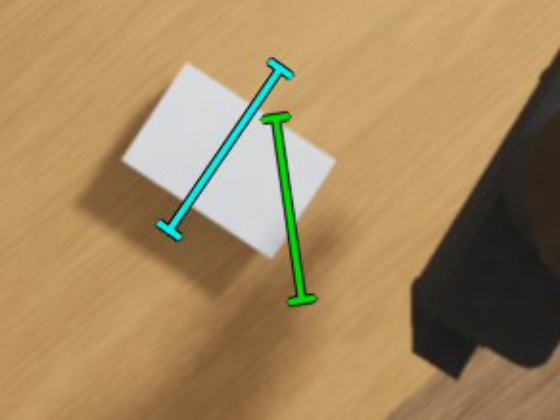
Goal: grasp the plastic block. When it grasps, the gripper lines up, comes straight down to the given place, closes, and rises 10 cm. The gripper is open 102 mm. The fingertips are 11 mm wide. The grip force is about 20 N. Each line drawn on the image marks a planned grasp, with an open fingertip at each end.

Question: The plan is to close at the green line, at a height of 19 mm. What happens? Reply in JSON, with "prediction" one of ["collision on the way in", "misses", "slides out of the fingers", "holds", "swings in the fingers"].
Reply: {"prediction": "collision on the way in"}
